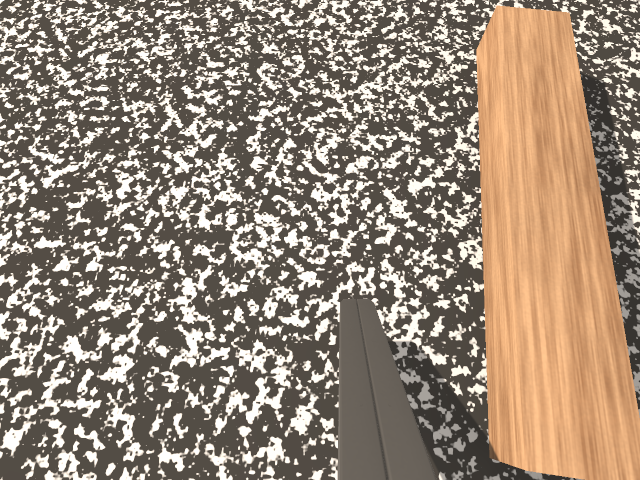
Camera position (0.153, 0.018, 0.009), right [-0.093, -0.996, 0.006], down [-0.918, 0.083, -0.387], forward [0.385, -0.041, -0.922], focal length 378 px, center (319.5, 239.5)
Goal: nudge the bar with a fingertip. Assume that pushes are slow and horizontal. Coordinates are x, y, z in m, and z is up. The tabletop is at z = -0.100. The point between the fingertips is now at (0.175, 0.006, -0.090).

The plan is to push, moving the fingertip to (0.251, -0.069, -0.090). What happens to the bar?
It slides, and turns clockwise by about 15° (seen from above).
